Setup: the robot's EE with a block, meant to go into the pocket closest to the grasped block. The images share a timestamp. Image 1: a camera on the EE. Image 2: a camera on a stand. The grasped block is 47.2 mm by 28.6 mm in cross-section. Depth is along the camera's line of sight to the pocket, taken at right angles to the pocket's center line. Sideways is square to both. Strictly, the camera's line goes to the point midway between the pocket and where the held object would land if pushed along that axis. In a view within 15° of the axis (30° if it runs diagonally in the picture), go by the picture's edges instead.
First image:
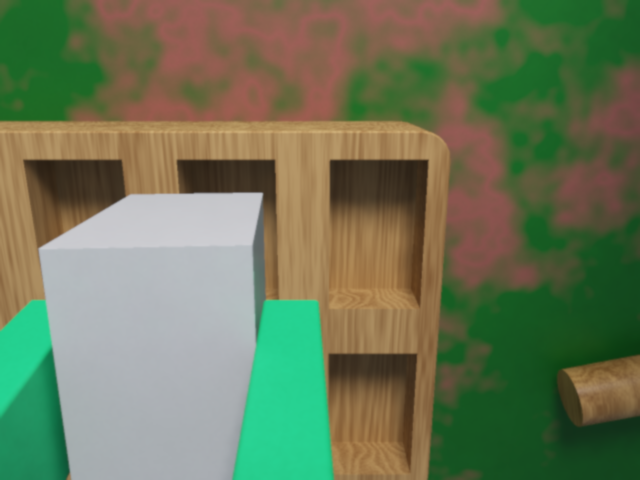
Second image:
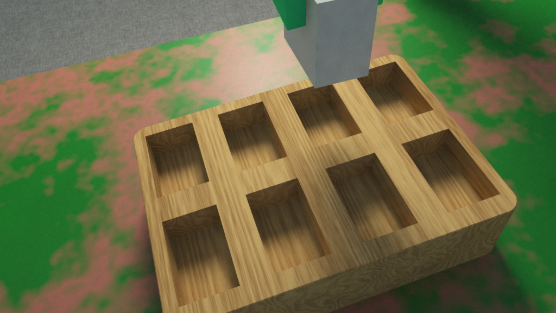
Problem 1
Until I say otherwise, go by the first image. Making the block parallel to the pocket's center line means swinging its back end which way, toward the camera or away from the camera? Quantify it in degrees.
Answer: Away, 4°

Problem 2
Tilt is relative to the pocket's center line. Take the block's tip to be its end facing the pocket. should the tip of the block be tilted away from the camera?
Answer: no

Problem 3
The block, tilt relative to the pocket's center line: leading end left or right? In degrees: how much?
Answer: Left, 3°

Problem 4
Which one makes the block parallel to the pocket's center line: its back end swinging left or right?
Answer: Left

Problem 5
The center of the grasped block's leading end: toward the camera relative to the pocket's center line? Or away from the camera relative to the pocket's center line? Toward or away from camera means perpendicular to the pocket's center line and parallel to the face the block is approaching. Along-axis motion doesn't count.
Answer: Away

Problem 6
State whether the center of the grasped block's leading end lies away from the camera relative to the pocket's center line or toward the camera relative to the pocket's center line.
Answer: Away

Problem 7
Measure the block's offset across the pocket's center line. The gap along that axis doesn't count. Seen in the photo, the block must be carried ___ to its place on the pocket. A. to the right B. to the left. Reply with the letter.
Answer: B

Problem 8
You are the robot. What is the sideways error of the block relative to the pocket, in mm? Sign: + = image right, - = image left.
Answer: +1.6 mm
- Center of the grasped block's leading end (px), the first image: (203, 295)
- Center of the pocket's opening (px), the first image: (229, 237)
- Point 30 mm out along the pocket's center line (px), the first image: (210, 269)
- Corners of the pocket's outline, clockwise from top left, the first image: (176, 159), (275, 159), (279, 308), (188, 308)
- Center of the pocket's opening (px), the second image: (322, 112)
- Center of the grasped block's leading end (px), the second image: (323, 55)
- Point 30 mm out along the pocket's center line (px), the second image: (321, 74)
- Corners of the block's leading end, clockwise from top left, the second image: (284, 37), (331, 26), (368, 75), (314, 88)
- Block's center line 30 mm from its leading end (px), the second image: (326, 3)
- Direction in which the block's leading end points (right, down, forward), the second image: [0.04, 0.67, 0.74]
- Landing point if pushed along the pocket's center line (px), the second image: (325, 113)
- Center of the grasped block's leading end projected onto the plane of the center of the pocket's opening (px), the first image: (233, 241)

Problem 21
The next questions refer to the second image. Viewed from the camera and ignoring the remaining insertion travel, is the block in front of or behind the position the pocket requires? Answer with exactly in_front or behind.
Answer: in_front
